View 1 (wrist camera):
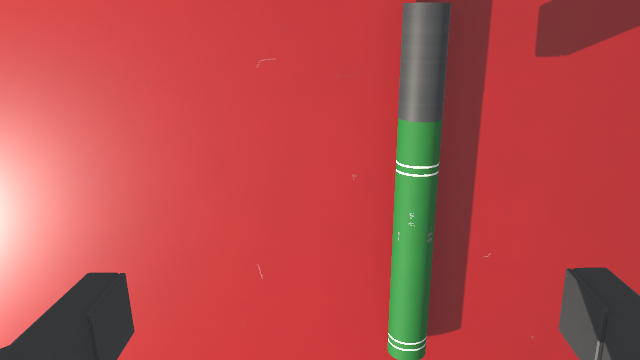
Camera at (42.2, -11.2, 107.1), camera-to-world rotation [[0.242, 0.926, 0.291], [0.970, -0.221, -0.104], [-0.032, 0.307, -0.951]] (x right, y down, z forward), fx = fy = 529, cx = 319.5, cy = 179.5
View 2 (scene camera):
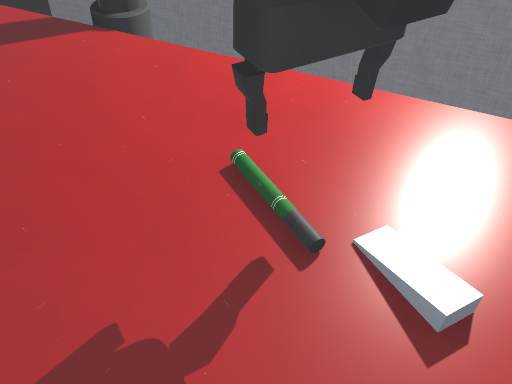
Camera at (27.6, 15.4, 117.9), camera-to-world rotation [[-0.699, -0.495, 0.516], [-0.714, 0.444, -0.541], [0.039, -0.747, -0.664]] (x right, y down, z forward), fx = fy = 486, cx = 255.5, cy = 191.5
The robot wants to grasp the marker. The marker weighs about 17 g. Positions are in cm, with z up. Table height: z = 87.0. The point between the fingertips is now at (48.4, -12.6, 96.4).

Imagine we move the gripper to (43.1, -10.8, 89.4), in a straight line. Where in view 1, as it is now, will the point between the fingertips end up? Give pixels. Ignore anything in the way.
(356, 33)

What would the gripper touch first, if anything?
Nothing

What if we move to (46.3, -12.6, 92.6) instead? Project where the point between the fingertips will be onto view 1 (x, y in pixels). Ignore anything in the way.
(324, 167)
